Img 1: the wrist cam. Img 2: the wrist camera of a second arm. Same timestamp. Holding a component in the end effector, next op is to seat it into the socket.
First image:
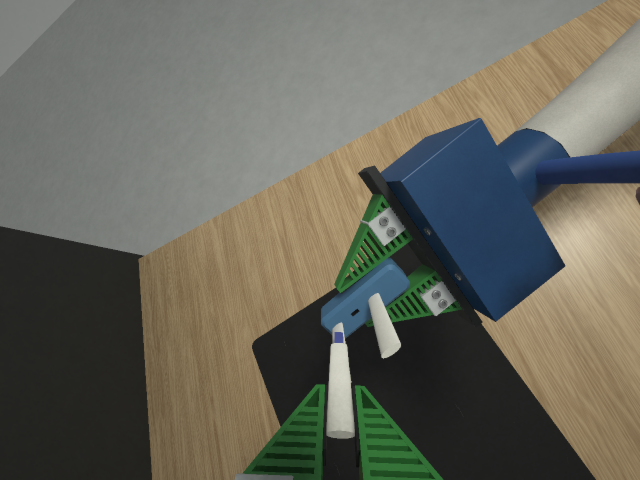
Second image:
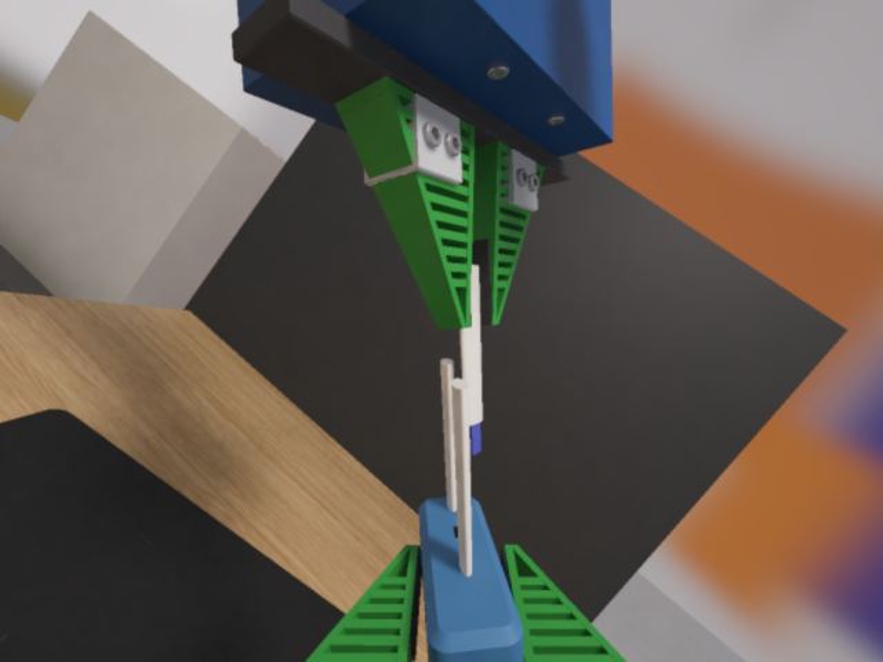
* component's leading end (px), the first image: (338, 333)
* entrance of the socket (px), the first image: (355, 312)
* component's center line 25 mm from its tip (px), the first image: (339, 367)
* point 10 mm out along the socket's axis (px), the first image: (356, 321)
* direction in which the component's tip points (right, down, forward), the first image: [0.05, -0.34, 0.94]
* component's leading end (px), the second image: (475, 452)
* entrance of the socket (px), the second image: (458, 531)
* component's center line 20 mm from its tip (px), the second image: (472, 389)
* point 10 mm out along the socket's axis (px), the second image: (456, 499)
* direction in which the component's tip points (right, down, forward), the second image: [0.04, 1.00, 0.06]
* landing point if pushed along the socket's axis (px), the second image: (476, 513)
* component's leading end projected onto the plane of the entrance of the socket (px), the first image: (337, 313)

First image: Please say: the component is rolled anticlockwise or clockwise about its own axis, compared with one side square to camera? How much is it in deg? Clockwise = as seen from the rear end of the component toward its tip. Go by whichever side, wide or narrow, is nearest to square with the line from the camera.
Unclear from this view: somewhere between 25° clockwise and 10° anticlockwise. I'd look again from closer, or from another side.

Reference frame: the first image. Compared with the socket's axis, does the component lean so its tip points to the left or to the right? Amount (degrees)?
2° right

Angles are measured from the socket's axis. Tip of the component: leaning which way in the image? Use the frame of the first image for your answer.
Right

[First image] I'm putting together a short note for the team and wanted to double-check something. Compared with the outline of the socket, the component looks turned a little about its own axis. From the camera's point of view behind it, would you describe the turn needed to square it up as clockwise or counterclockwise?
Counterclockwise

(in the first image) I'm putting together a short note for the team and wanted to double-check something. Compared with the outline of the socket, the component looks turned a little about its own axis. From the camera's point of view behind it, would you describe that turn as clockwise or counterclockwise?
Clockwise

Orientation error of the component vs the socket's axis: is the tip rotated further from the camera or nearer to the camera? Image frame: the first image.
nearer

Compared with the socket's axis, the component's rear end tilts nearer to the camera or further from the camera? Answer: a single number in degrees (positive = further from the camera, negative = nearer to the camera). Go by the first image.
2

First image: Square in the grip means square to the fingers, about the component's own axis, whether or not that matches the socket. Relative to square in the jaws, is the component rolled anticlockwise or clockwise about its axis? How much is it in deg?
Hard to tell from this view: probably between 24° clockwise and 5° anticlockwise. A closer look or another angle would help.
